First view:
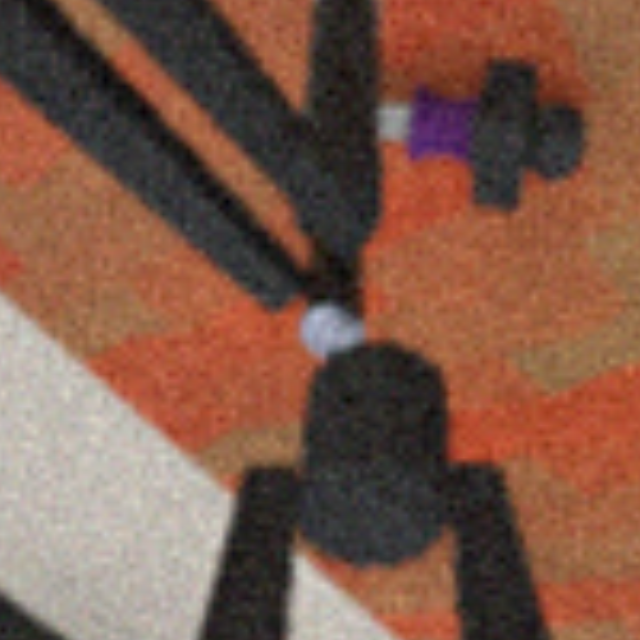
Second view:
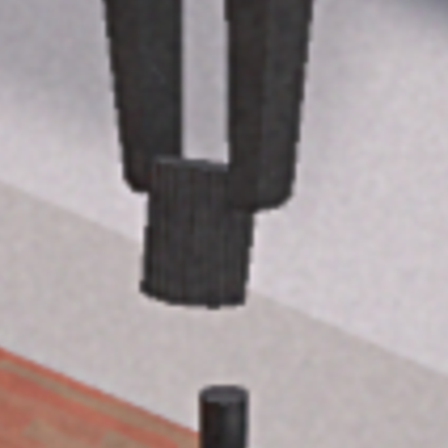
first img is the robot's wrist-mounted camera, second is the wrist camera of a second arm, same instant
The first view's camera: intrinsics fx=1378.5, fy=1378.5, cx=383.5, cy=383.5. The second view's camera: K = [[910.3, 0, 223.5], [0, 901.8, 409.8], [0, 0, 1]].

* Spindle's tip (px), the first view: (332, 332)
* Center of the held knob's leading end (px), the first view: (377, 393)
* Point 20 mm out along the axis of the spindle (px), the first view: (329, 412)
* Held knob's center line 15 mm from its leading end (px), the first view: (374, 473)
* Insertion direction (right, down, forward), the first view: [-0.01, -0.55, 0.84]
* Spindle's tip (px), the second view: (223, 393)
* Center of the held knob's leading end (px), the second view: (193, 296)
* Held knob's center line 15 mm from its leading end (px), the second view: (201, 209)
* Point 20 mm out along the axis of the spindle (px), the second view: (223, 284)
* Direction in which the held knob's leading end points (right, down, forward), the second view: [-0.11, 0.94, 0.34]
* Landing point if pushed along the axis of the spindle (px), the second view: (194, 386)
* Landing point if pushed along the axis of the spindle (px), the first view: (376, 326)
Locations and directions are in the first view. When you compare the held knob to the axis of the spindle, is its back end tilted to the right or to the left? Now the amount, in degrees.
2 degrees left
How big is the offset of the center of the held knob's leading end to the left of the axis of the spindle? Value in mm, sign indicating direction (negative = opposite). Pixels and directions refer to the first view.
-6.2
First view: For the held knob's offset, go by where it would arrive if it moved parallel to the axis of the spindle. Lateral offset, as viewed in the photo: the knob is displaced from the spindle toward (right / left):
Right
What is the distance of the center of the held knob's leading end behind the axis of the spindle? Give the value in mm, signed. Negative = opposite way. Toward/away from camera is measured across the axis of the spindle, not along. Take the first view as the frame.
-1.1
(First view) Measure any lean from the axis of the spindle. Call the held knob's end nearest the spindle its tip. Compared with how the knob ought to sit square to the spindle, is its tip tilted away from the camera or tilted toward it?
Toward it
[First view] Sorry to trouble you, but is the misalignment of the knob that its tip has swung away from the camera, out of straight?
No
